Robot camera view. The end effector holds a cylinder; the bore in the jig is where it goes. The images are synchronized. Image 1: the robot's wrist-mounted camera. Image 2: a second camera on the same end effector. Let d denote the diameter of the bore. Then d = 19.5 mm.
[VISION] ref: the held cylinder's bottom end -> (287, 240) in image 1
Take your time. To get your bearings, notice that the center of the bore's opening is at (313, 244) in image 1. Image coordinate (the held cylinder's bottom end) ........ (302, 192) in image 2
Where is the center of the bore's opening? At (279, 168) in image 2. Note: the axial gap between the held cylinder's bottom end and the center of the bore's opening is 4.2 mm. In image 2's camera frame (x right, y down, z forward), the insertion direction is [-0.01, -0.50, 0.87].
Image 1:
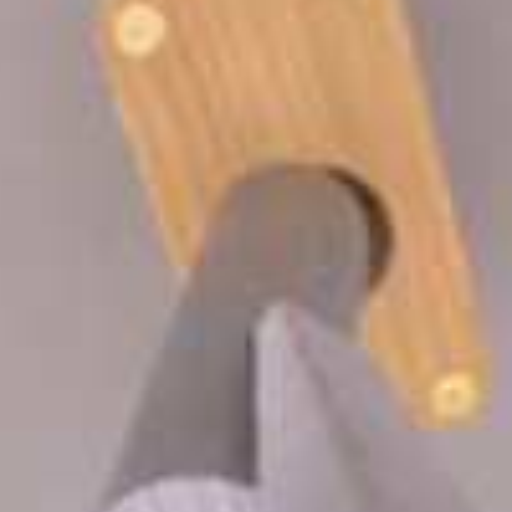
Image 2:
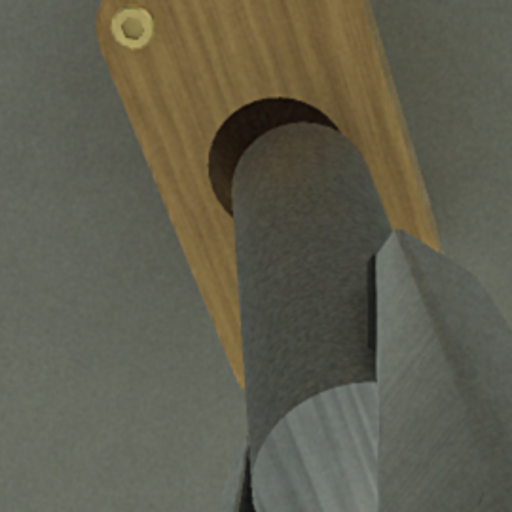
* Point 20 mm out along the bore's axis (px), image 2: (274, 220)
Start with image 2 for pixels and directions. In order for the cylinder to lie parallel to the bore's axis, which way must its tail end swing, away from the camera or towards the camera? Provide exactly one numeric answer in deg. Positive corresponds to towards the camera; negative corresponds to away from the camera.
-1.1
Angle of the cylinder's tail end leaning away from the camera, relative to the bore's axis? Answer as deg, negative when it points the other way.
-1.1
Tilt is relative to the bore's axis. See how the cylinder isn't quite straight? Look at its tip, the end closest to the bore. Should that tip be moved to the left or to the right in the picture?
Right
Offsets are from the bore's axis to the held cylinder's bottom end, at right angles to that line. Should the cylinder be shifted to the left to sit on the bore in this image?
Yes
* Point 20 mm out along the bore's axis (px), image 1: (316, 306)
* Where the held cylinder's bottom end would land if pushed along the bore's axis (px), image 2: (302, 181)
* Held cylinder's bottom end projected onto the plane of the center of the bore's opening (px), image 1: (287, 229)
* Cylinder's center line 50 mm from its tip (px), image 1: (241, 437)
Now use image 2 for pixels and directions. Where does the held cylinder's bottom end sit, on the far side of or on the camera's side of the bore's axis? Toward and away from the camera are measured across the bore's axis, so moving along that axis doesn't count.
Far side
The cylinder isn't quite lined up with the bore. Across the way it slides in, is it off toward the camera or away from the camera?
away
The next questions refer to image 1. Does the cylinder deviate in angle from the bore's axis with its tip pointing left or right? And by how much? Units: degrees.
Right, 5.0°
